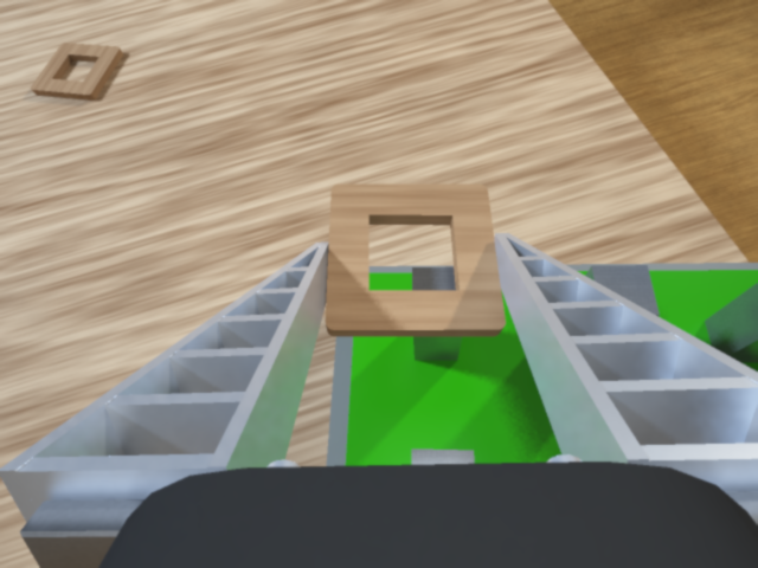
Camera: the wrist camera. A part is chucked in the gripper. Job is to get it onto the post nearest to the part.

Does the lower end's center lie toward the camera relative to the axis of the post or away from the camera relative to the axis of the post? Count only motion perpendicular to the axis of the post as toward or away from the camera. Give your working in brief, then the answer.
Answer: Lower end at [411, 260], post at [438, 290]
Gap along the axis ≈ 11.9 mm
Pushed straight on, it lands at [411, 276]
Its miss has a component of 13.6 px away from the camera
Scale that way ≈ 2.55 px/mm
Offset = 13.6 / 2.55 = 5.3 mm
Answer: Away
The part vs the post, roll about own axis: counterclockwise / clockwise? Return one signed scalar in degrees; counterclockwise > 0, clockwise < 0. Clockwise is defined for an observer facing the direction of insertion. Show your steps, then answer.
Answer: Across its lower end, its midline runs from [329, 260] to [491, 260]
Matched to the post, that would run from [330, 257] to [492, 263]
So it's rolled about 2° counterclockwise
Answer: 2
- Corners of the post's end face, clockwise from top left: [412, 267], [464, 266], [466, 315], [411, 315]
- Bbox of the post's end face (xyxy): [411, 266, 466, 315]
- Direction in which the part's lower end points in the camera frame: [-0.02, 0.45, 0.89]
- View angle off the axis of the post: 26 degrees
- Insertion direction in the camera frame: [0.08, 0.44, 0.89]
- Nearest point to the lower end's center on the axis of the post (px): [439, 274]
